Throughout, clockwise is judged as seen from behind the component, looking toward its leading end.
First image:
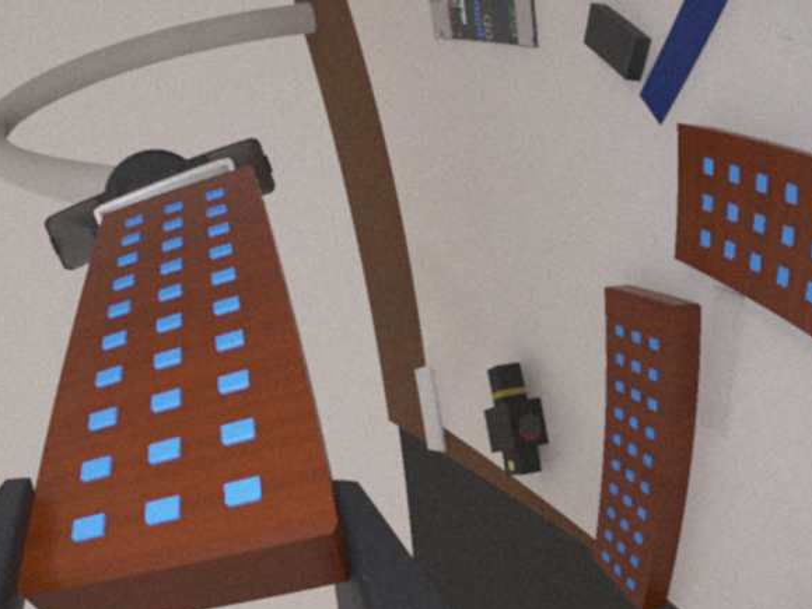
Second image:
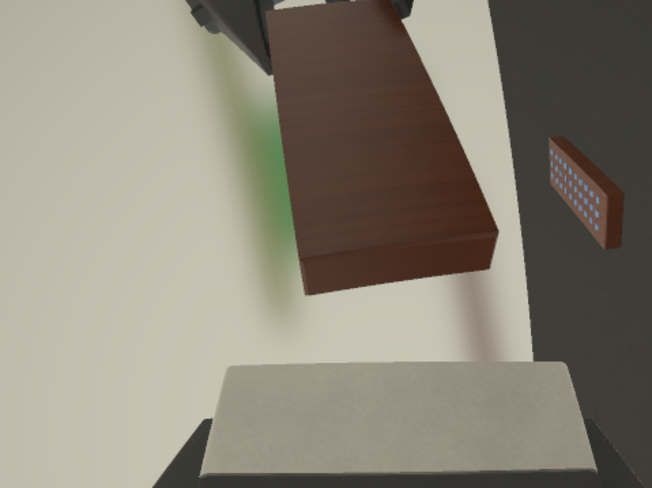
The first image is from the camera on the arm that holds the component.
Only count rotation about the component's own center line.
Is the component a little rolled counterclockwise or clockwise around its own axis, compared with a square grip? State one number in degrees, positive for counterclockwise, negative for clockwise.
20.7
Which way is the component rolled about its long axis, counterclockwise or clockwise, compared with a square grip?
Counterclockwise
